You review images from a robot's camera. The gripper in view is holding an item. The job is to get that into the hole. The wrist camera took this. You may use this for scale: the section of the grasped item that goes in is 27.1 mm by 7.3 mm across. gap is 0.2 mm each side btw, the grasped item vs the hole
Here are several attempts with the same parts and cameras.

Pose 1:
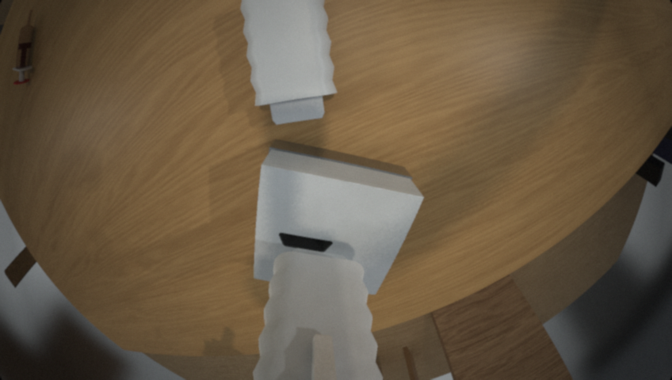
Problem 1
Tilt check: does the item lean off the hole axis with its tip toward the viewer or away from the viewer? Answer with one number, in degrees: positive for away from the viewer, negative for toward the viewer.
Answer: 0
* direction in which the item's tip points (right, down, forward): [-0.04, -0.46, 0.89]

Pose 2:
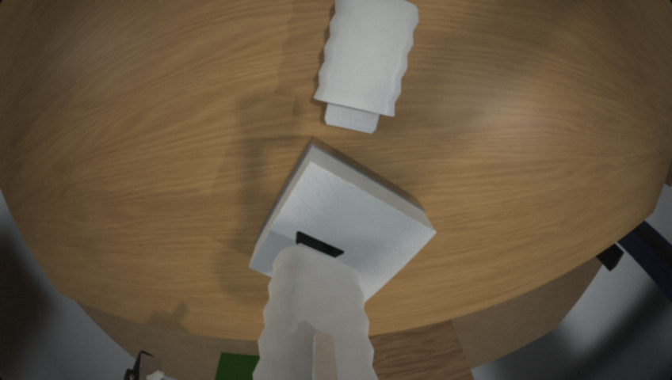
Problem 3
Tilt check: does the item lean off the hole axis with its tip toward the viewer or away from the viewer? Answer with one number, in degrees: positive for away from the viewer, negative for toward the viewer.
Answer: 0
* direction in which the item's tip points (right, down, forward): [-0.05, -0.46, 0.88]

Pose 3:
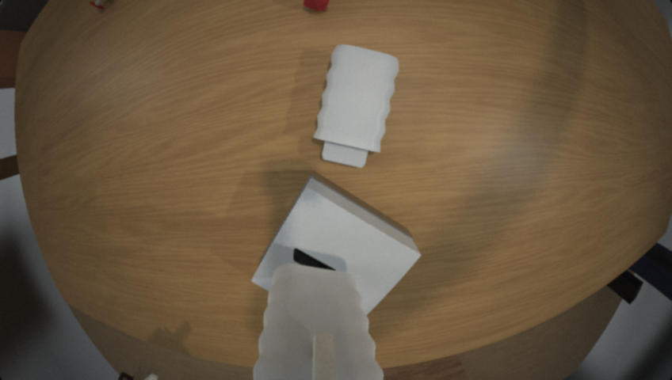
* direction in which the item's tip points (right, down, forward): [-0.09, -0.28, 0.96]
